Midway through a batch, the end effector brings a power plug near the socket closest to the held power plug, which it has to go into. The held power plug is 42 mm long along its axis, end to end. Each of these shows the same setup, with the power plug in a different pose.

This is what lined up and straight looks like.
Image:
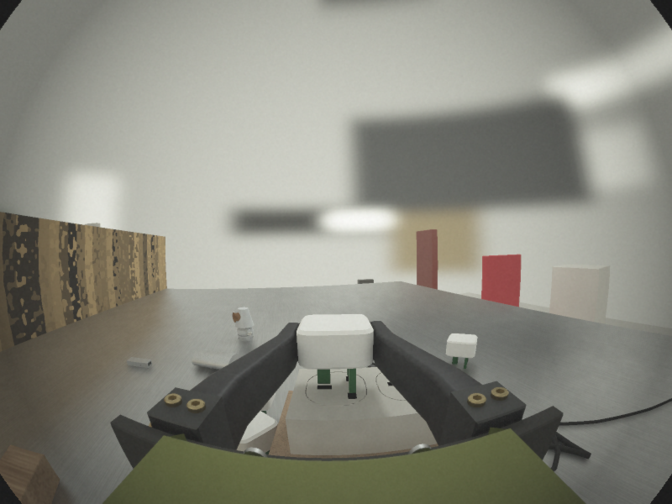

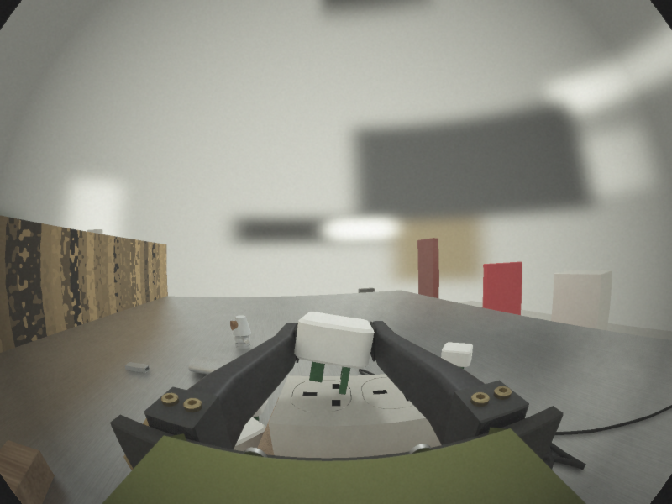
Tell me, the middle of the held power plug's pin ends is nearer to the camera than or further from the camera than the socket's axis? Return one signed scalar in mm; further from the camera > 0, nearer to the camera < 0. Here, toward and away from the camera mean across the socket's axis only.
-3.8

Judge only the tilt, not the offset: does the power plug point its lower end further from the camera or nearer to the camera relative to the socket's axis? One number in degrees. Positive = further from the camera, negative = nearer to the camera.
-4

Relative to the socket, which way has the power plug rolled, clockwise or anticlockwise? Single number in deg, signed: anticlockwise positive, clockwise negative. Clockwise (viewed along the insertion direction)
-3

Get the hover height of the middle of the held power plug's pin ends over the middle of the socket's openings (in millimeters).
10.8

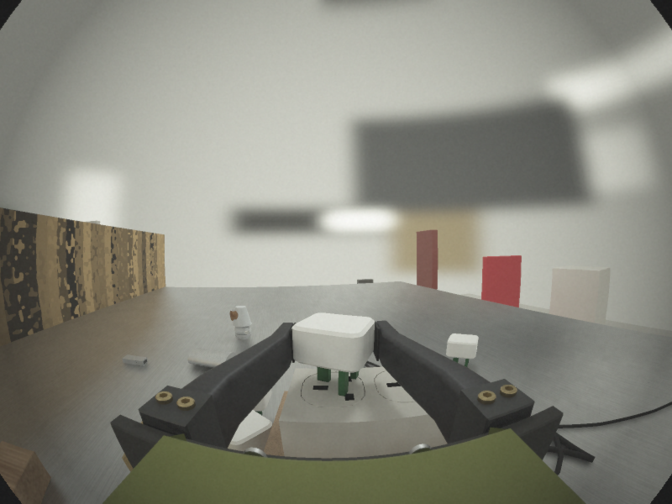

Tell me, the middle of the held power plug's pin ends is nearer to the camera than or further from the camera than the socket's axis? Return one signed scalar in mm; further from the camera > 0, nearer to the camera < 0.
6.1

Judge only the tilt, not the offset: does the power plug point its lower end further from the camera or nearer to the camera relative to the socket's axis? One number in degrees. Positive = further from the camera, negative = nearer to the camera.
0

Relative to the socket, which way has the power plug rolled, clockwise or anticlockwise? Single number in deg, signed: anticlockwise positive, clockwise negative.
-22

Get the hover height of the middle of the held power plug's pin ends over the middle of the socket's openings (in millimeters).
0.4

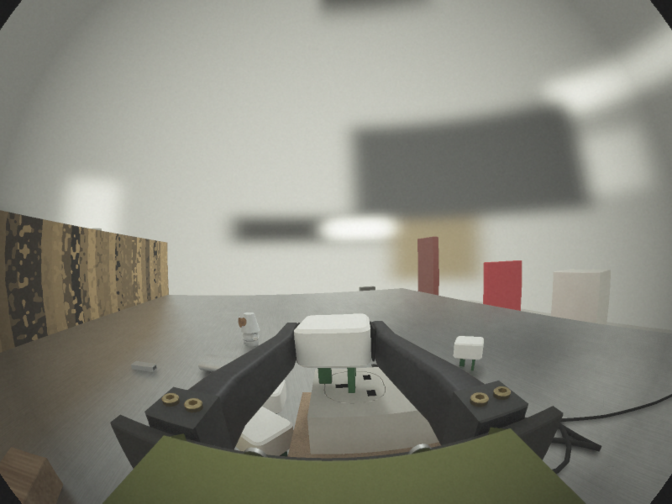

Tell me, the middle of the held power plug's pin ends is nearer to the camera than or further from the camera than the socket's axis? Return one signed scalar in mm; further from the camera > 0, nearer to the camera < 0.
-1.7

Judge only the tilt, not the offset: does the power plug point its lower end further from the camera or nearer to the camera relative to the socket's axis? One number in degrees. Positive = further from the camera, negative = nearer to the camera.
0

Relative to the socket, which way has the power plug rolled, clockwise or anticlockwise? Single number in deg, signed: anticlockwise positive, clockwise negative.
-6

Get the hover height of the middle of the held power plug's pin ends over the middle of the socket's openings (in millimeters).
3.2

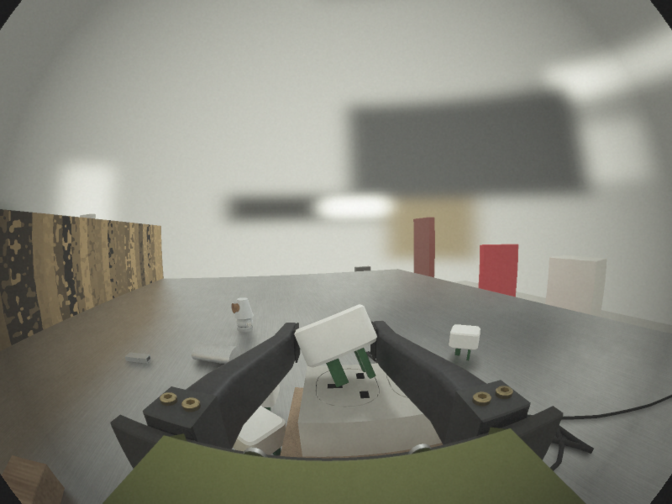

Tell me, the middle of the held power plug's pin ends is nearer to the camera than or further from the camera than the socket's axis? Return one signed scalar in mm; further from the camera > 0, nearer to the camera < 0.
-2.4

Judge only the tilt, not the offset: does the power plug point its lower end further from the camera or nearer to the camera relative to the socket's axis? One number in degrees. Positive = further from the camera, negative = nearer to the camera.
-18

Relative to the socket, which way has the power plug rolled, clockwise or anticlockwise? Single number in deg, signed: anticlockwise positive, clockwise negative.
5

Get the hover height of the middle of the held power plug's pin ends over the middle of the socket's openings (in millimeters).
5.9

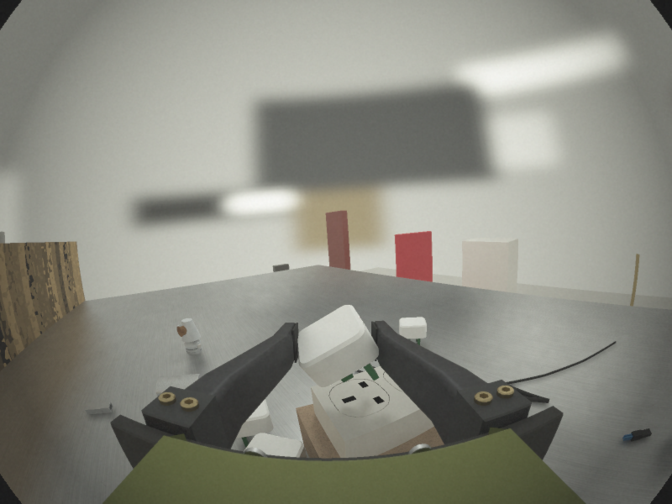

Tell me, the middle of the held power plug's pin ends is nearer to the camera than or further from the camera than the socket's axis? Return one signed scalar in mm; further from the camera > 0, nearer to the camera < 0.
-0.1

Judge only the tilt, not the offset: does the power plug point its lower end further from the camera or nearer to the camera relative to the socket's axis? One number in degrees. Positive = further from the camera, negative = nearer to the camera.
15

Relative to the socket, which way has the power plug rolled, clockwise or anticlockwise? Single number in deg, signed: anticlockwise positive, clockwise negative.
-15

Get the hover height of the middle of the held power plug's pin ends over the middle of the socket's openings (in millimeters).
20.6

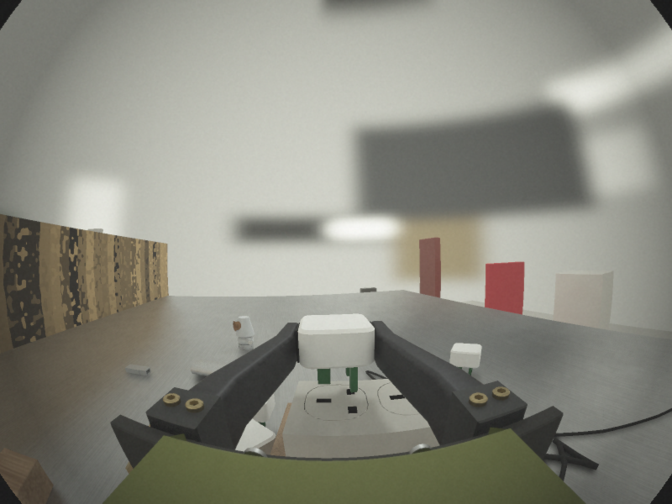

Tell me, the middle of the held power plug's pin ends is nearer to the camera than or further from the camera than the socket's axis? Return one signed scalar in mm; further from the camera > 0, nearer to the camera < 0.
7.7

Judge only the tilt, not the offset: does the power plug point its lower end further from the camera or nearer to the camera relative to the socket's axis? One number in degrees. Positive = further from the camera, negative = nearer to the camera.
1

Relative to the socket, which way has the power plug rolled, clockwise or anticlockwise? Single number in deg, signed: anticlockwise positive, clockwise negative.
4

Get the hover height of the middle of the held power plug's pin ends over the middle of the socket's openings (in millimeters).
9.1

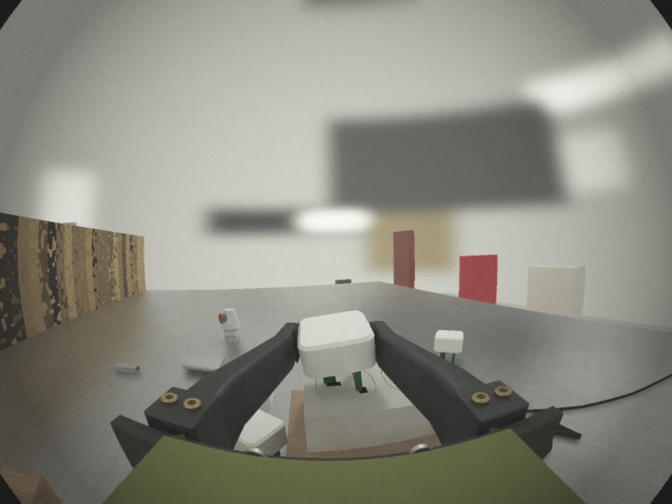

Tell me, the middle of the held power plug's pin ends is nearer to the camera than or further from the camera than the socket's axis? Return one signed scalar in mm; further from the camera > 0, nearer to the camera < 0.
0.9

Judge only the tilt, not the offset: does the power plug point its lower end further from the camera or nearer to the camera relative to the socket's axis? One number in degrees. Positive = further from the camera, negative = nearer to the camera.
12

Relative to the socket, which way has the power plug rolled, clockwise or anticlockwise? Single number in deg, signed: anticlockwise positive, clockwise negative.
0

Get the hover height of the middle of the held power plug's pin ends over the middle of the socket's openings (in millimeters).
2.3
